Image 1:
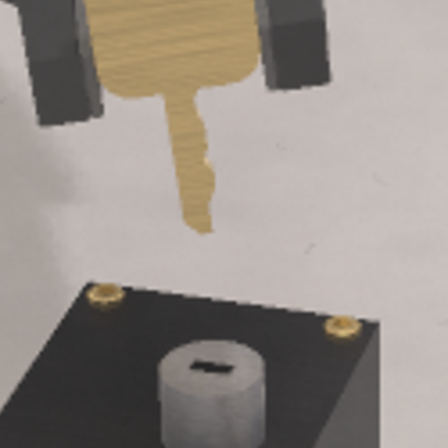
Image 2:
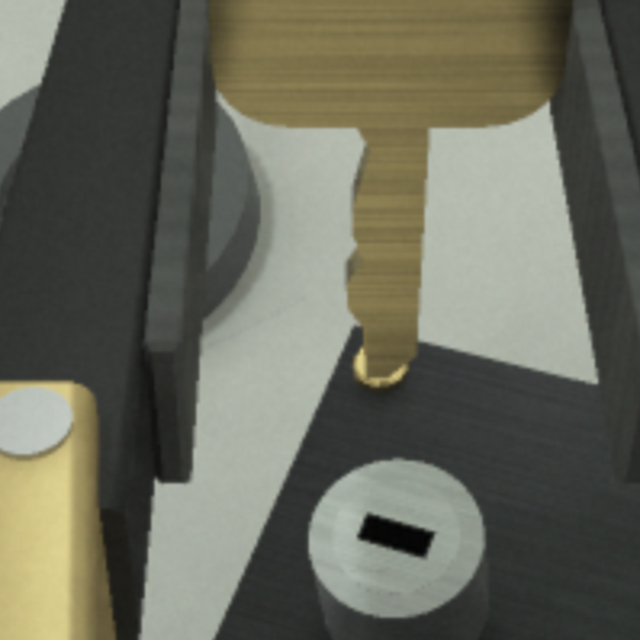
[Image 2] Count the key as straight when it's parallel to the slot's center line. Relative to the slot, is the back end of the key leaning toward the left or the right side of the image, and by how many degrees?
Toward the right side, 7 degrees
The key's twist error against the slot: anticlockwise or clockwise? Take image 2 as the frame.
The twist error is anticlockwise.
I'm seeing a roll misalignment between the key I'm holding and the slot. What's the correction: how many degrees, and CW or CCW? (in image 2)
22° CW
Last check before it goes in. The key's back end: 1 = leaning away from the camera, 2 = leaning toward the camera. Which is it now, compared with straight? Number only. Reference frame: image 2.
1
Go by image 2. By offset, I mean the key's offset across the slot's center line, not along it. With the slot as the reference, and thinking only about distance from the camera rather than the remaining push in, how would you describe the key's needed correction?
Closer to the camera
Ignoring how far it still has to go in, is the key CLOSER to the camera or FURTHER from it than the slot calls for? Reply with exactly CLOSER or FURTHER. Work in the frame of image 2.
FURTHER
